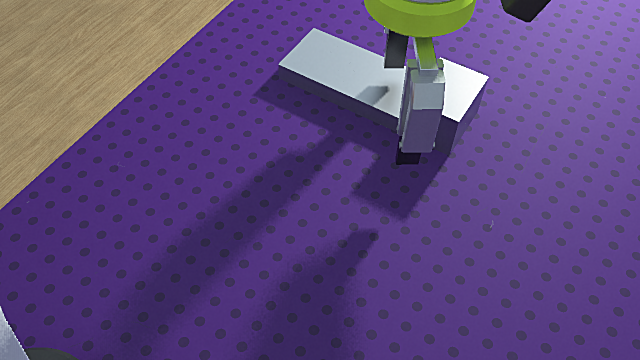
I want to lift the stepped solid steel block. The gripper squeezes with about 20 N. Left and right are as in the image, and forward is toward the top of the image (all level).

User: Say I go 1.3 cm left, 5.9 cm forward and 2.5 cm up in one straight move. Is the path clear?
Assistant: Yes
